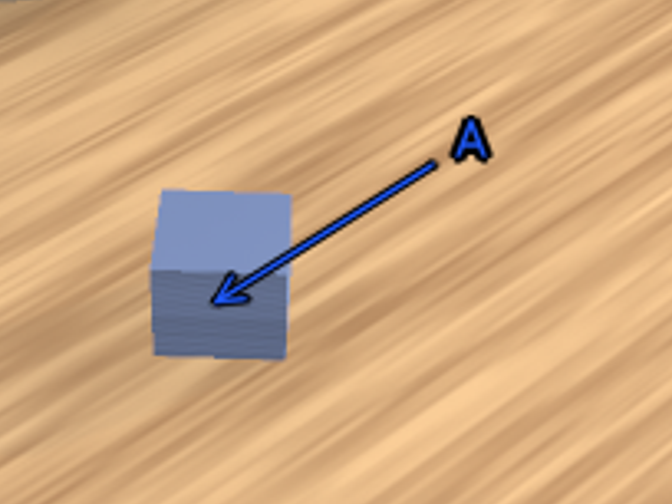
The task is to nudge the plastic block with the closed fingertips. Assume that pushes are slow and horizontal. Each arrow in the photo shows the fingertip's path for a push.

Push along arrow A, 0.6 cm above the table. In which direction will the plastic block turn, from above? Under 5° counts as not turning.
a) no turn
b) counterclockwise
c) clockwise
c
